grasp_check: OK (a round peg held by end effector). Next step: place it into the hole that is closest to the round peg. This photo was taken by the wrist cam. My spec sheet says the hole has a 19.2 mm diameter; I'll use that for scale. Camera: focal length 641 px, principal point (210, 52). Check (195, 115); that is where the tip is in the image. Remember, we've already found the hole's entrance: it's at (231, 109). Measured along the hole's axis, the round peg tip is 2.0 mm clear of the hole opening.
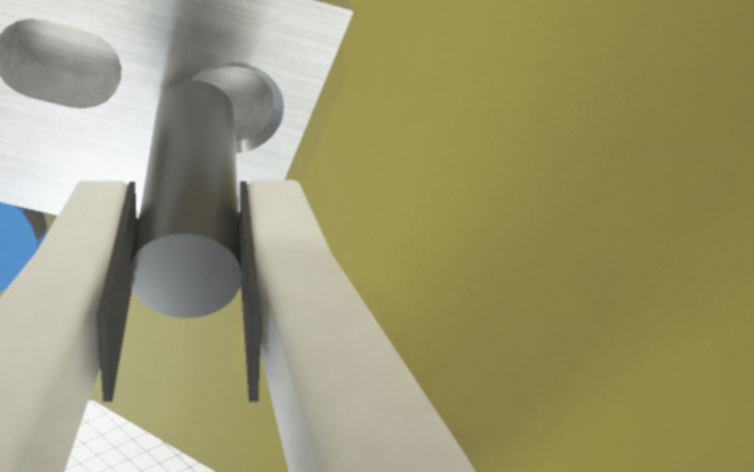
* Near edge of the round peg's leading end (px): (194, 80)
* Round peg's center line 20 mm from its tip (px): (191, 170)
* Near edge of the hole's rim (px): (232, 70)
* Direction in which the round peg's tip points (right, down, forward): [0.01, -0.44, 0.90]
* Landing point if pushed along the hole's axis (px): (195, 110)
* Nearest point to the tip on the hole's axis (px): (232, 114)
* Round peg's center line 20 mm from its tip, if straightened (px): (192, 168)
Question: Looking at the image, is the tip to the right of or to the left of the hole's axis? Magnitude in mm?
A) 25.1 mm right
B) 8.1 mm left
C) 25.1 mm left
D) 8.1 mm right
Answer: B
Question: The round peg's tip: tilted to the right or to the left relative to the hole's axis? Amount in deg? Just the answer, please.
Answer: Right, 1°
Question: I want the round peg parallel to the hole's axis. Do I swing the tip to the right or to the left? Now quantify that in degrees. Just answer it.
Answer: Left, 1°
